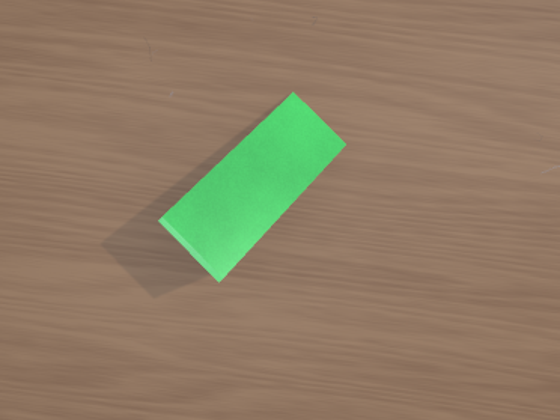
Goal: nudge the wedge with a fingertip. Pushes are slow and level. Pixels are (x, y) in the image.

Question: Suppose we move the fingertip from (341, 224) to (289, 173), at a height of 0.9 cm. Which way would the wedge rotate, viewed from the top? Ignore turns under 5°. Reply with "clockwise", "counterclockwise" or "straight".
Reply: counterclockwise
